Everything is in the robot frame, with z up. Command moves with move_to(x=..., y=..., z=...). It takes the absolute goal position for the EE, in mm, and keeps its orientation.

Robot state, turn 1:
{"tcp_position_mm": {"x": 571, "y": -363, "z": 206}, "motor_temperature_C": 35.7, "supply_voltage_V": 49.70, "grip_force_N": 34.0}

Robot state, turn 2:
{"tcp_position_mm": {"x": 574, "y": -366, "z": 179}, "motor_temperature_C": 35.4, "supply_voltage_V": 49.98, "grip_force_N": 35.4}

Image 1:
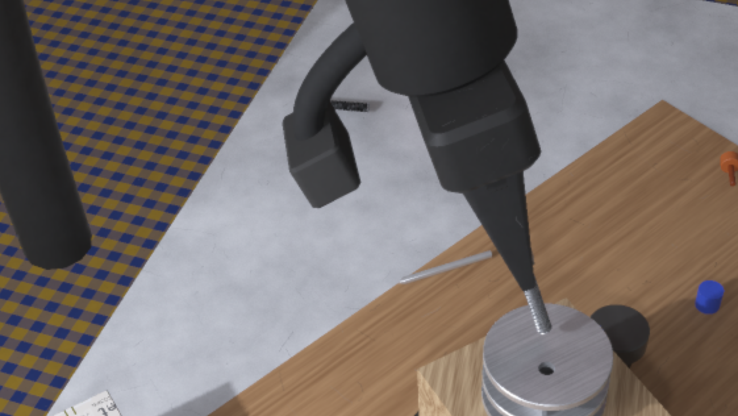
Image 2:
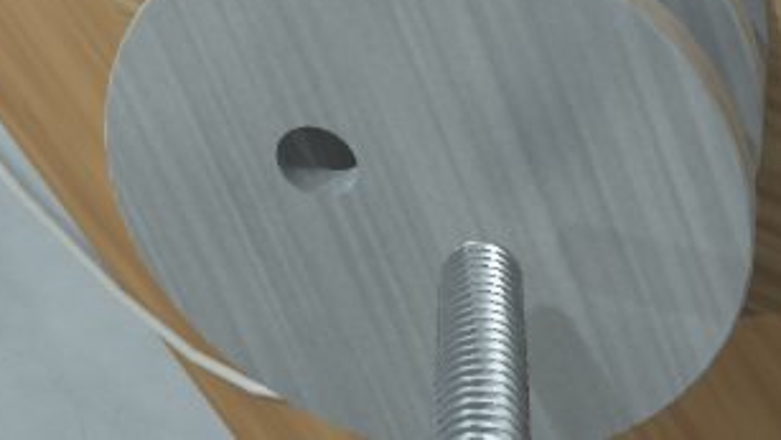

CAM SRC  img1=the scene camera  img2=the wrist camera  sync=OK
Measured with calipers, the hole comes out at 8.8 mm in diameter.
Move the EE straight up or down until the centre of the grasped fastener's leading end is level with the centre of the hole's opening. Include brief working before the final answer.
Now at {"x": 574, "y": -366, "z": 179}
Move by {"x": 0, "y": 0, "z": -8}
x: 574 + 0 = 574
y: -366 + 0 = -366
z: 179 - 8 = 171
=> move_to(x=574, y=-366, z=171)
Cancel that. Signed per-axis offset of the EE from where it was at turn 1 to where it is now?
{"x": 3, "y": -3, "z": -27}
